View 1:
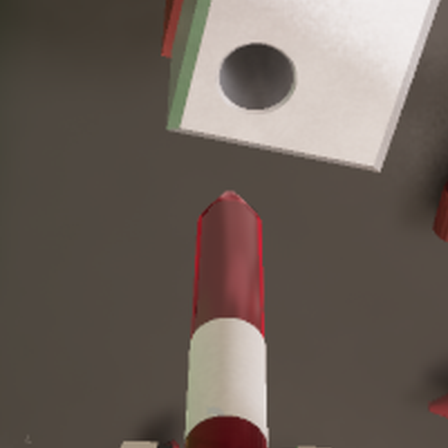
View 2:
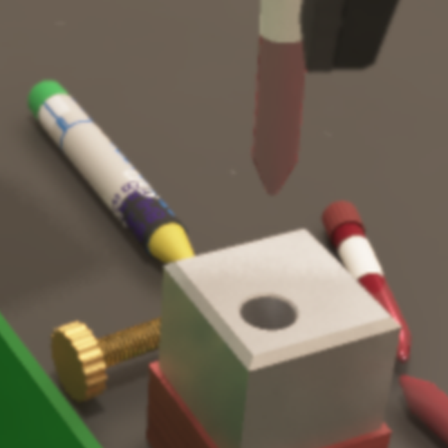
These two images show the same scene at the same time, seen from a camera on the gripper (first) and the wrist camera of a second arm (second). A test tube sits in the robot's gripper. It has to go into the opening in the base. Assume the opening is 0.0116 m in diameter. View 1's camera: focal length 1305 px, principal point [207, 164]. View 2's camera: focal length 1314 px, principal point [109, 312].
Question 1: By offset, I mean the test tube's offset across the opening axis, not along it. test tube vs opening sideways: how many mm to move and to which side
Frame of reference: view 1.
4.4 mm, right

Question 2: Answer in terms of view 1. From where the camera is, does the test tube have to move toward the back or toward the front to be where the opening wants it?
front

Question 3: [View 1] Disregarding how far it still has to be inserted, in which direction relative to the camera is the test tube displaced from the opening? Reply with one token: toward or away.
away

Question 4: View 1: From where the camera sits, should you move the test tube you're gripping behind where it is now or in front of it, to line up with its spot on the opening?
In front

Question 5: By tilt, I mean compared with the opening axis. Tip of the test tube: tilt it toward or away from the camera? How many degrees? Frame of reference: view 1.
Toward, 2°

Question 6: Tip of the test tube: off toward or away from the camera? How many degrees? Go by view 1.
Away, 2°
